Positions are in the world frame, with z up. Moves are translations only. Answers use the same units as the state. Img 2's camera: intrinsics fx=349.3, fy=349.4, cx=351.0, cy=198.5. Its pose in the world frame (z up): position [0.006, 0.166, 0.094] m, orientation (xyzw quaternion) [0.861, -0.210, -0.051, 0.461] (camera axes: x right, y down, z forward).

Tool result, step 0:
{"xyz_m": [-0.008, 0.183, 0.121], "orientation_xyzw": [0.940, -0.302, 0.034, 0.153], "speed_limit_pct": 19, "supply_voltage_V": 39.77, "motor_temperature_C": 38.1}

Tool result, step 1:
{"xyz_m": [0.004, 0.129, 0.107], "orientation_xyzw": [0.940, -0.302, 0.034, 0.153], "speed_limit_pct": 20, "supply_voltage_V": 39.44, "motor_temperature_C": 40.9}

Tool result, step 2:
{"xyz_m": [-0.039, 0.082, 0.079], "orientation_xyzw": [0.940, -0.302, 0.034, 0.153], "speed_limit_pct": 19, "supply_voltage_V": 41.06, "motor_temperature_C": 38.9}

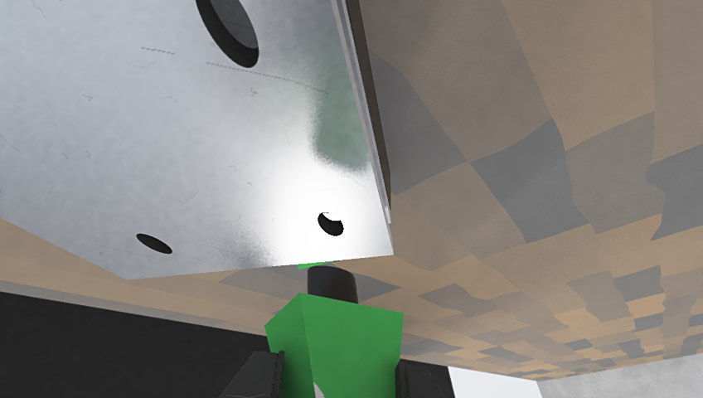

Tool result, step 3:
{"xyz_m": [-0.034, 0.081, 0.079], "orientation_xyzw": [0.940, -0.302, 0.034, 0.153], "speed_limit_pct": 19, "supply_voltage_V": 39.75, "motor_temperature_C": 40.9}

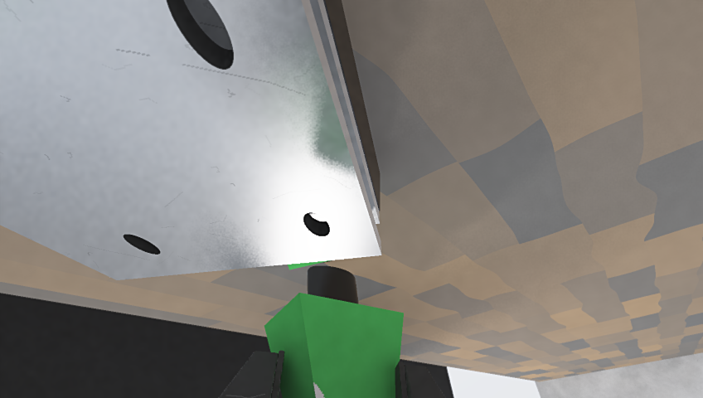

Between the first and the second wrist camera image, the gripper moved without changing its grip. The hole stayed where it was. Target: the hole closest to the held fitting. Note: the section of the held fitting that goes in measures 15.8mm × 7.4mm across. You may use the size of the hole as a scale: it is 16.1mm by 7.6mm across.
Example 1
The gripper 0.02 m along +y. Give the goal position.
[-0.034, 0.101, 0.079]
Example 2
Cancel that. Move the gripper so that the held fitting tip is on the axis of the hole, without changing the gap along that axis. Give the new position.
[-0.039, 0.082, 0.078]
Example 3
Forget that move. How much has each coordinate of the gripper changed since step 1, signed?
[-0.038, -0.048, -0.028]
